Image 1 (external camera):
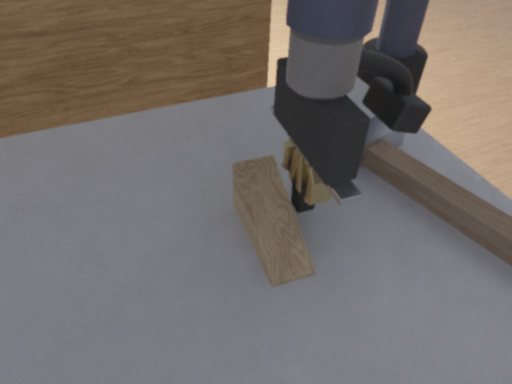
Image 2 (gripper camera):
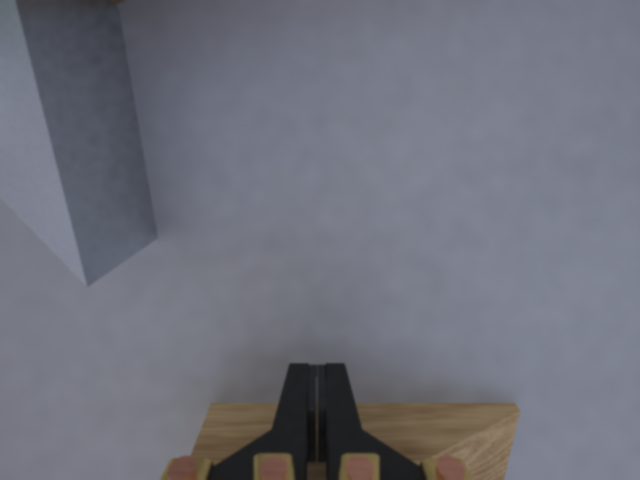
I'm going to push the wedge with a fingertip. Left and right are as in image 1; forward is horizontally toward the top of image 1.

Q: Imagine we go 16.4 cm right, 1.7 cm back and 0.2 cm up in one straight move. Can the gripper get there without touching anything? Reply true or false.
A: false
